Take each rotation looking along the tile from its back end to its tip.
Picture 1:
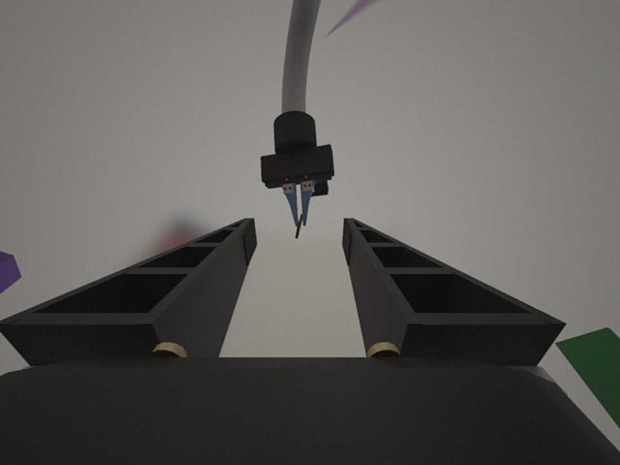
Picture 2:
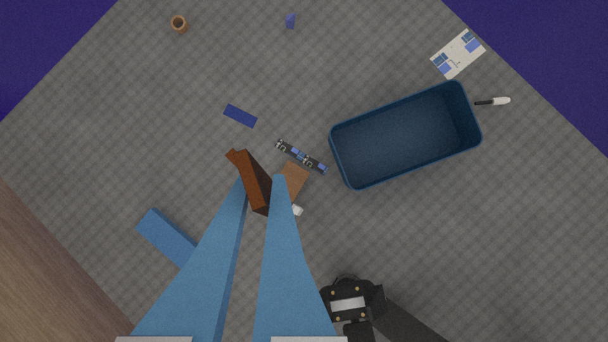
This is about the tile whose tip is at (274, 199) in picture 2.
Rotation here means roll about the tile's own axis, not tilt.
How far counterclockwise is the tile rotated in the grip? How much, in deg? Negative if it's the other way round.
21
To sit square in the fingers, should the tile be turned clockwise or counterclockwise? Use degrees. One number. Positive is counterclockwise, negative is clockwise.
-21
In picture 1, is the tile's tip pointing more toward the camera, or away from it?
toward
